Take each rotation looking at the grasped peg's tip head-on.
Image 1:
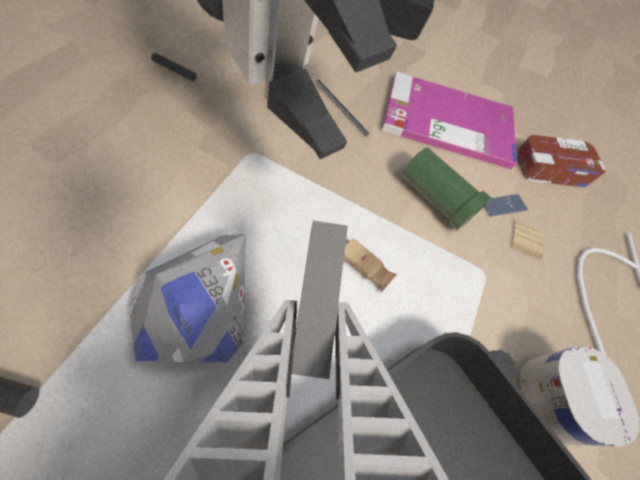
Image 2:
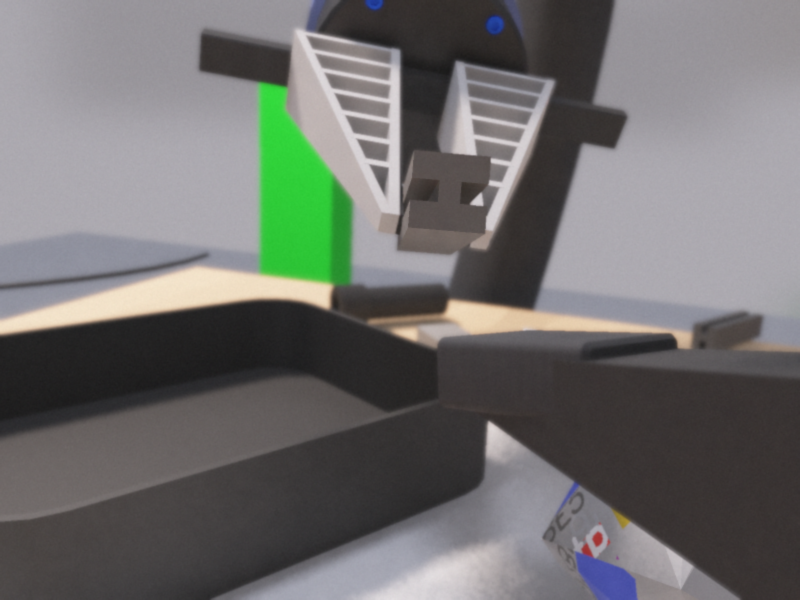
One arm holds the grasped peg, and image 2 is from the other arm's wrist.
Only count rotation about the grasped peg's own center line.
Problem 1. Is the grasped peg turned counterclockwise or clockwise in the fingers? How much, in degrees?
counterclockwise, 4°
